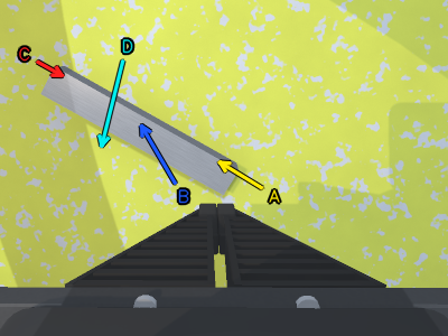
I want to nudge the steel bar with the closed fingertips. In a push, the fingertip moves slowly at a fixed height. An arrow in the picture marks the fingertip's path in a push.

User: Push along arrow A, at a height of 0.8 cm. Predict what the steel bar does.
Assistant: It slides along with almost no turn.
